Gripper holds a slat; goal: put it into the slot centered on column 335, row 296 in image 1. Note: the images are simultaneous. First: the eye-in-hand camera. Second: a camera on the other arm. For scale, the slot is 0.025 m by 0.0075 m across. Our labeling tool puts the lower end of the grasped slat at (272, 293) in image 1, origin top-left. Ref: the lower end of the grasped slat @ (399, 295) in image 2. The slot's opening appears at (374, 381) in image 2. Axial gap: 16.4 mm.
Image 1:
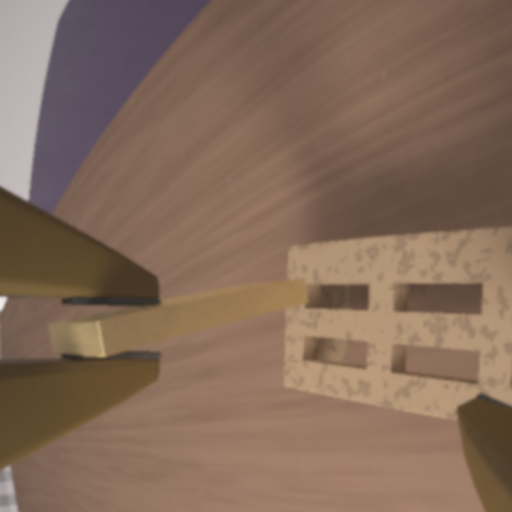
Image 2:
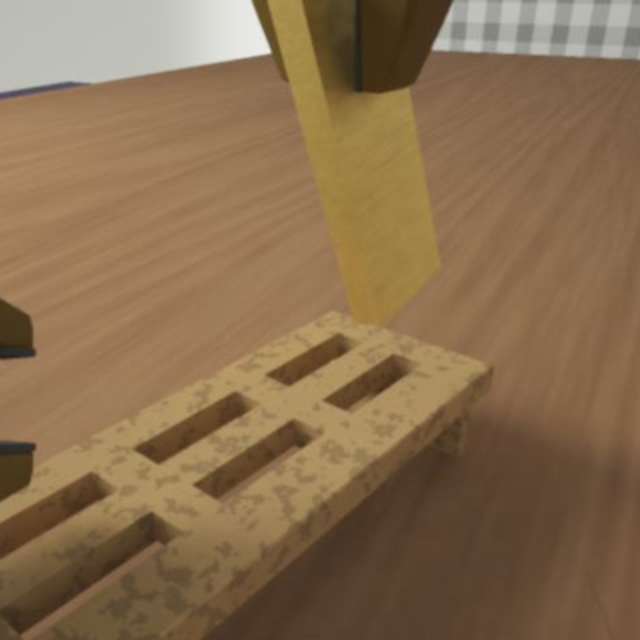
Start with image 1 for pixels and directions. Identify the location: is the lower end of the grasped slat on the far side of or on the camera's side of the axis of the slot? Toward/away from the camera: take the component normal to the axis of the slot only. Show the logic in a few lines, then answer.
Image 1: leading end at (272, 293), slot at (335, 296)
Image 2: leading end at (399, 295), slot at (374, 381)
Let g be the gap along the axis, d the offset away from image 1's camera, and s the offset downward in image 1
s ≈ 0.3 mm
In image 1 it looks 16.8 mm out along the axis: 0.7 g + 0.71 d = 16.8
In image 2 it looks 4.2 mm across the axis (right is positive): 0.6 d - 0.8 s = 4.2
Solving: g = 16.5 mm, d = 7.4 mm
Answer: far side
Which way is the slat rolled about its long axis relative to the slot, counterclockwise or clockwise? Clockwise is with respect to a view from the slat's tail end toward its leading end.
counterclockwise
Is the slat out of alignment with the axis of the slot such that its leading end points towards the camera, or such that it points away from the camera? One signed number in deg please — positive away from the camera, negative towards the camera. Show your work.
If it were straight, the slat would be seen about 52° from end-on
It's seen about 42° from end-on
Its tail end leans 52 - 42 = 10° towards the camera, so its leading end points away from the camera
Answer: 10
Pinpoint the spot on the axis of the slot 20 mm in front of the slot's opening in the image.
(279, 292)
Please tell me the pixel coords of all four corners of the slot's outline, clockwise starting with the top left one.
(305, 283), (369, 282), (368, 310), (304, 308)
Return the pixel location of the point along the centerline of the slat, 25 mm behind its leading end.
(201, 308)
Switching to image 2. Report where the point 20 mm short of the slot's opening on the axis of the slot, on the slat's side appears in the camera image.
(378, 289)
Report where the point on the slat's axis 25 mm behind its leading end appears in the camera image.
(371, 170)
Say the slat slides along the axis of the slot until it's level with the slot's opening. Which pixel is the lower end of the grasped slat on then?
(395, 367)
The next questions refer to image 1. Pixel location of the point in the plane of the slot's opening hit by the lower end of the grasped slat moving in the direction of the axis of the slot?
(316, 296)
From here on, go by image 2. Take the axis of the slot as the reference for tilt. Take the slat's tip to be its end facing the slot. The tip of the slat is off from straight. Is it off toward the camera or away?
away
